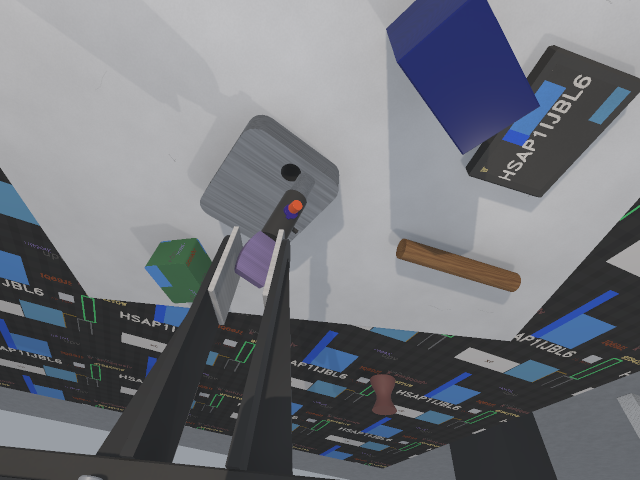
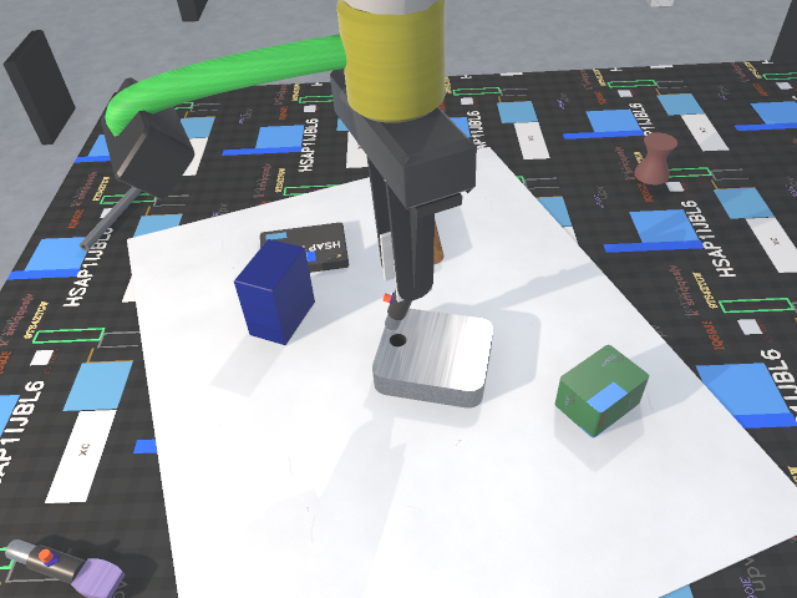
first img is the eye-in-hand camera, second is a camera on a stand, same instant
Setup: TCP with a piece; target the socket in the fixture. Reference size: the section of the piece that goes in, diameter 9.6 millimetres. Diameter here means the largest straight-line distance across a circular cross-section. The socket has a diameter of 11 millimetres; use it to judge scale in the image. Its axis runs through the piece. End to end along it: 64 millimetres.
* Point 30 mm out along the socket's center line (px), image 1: (281, 206)
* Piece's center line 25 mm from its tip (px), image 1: (287, 213)
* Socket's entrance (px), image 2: (397, 340)
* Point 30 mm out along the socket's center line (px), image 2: (395, 307)
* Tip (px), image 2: (391, 324)
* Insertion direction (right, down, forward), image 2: [0.04, 0.70, 0.71]

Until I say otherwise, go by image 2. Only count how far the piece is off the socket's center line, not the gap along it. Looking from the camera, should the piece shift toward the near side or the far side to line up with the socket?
Near side
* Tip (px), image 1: (306, 180)
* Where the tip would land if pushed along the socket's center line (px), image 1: (307, 173)
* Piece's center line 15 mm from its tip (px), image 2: (397, 311)
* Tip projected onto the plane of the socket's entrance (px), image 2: (392, 330)

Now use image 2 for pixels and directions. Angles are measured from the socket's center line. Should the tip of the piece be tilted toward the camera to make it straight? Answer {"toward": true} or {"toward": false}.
{"toward": true}

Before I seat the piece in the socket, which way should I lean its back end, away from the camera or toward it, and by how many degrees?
Away from the camera, by 12.2 degrees.
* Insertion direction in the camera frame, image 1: [0.08, -0.68, 0.73]
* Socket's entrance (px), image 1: (290, 172)

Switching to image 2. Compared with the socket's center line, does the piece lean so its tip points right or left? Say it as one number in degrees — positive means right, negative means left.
-14.2
